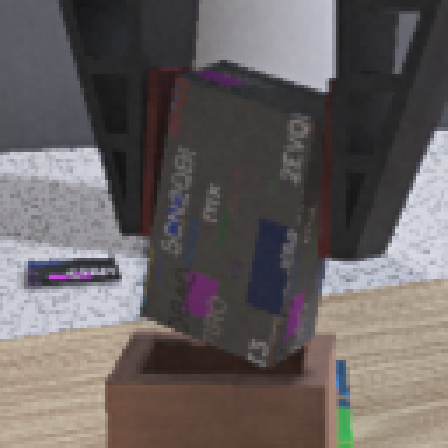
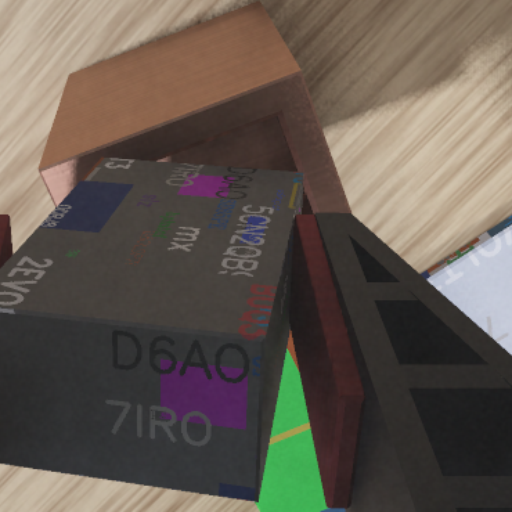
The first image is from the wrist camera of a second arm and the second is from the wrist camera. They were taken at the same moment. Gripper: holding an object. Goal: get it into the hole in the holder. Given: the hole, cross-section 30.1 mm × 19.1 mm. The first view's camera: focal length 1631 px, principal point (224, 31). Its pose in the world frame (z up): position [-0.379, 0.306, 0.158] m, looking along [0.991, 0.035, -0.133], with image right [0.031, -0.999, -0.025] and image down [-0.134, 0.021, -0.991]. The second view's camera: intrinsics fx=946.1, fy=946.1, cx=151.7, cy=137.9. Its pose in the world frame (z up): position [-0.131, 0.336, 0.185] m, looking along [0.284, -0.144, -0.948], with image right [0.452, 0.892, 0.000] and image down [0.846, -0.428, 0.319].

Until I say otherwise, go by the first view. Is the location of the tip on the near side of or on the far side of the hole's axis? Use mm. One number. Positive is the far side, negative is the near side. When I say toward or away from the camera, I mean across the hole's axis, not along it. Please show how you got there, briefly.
The first view: tip at (226, 328), hole at (224, 355)
The second view: tip at (199, 222), hole at (203, 210)
Let g be the gap along the axis, d the offset away from the first view's camera, and s the offset to the right in the first view
s ≈ 0.5 mm
In the first view it looks 5.1 mm out along the axis: 0.95 g + 0.32 d = 5.1
In the second view it looks 1.7 mm out along the axis: 0.39 g + 0.86 d + 0.33 s = 1.7
Solving: g = 5.6 mm, d = -0.8 mm
Answer: -0.8
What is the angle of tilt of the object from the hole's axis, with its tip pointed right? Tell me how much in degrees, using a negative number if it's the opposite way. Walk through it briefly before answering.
Tip at (226, 328)
30 mm back along its center line: (251, 180)
If it were straight, that would be at (222, 172)
The difference has a component of 28.8 px right
At about 5.36 px/mm, that's 28.8 / 5.36 = 5.4 mm
Its back end leans asin(5.4 / 30) = 10° that way, so its tip points left
Answer: -10
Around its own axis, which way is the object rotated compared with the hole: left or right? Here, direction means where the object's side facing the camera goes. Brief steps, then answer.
Across its tip, its midline runs from (162, 302) to (292, 354)
Matched to the hole, that would run from (153, 313) to (300, 343)
So it's rolled about 22° left
Answer: Left
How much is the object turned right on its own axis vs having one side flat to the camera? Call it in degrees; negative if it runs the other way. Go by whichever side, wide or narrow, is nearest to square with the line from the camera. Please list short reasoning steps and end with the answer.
Across its tip, its midline runs from (162, 302) to (292, 354)
Square to the camera, that would run from (152, 314) to (300, 341)
So it's rolled about 25° left
Answer: -25
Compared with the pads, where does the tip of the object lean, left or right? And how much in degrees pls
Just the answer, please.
Left, 13 deg
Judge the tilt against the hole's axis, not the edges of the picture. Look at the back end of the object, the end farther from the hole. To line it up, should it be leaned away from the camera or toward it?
Away
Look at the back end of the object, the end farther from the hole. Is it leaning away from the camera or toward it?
Toward it
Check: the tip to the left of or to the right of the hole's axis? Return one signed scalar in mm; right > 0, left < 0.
+0.5
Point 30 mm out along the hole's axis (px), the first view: (220, 201)
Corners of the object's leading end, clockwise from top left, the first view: (139, 317), (185, 289), (313, 339), (271, 370)
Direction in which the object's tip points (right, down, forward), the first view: [-0.16, 0.95, 0.26]
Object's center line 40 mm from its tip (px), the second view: (131, 362)
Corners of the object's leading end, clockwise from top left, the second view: (102, 156), (304, 171), (297, 288), (103, 269)
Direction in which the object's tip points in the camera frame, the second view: [0.22, -0.28, 0.93]
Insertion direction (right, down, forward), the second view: [0.00, -0.32, 0.95]
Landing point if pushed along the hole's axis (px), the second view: (198, 206)
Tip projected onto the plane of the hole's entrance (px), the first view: (227, 357)
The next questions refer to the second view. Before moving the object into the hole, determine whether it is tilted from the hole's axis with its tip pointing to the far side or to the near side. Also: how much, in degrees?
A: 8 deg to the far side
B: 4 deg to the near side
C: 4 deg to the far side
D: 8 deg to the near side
C
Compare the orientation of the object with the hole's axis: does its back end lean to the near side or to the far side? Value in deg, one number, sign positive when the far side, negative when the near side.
-4
